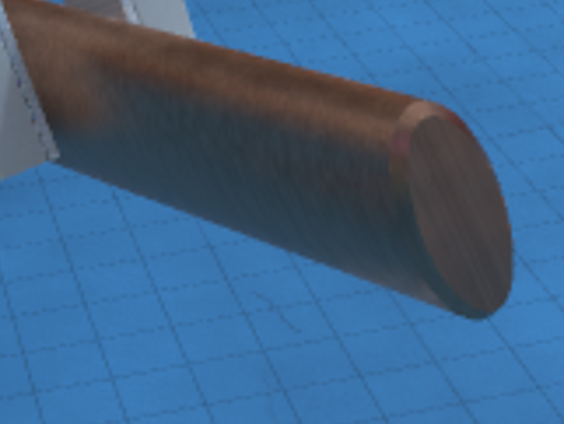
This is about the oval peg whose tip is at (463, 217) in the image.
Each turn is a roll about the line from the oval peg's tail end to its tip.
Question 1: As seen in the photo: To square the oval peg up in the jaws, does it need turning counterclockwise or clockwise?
Clockwise
